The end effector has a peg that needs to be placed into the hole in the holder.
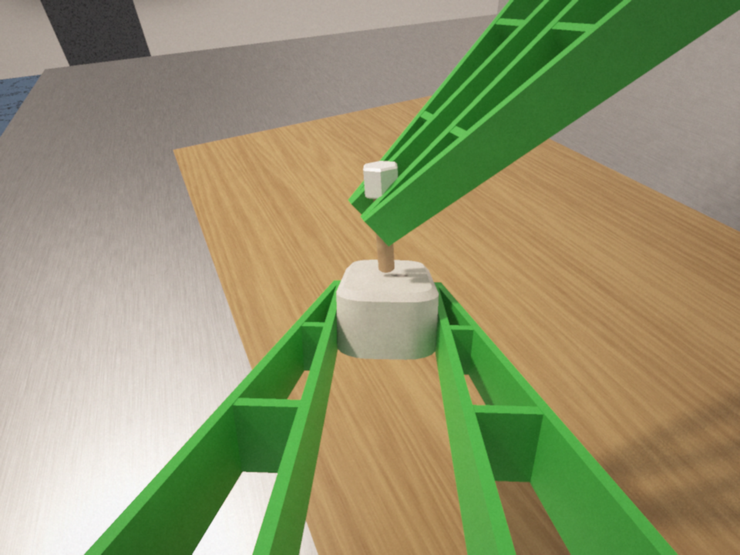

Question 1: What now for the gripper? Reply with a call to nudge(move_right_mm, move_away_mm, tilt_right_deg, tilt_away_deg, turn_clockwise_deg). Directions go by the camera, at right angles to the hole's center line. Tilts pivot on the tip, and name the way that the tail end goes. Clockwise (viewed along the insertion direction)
nudge(3.6, 1.4, 4, 14, 0)
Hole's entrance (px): x=399, y=274
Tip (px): x=386, y=269
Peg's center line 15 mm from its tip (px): x=383, y=217
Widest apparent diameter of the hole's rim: 17 px
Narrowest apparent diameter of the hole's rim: 4 px
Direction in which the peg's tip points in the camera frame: [0.07, 0.89, 0.46]
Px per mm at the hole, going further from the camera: 0.8
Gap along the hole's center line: 0.17 cm
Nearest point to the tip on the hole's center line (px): x=400, y=268
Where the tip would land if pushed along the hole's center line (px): x=386, y=275
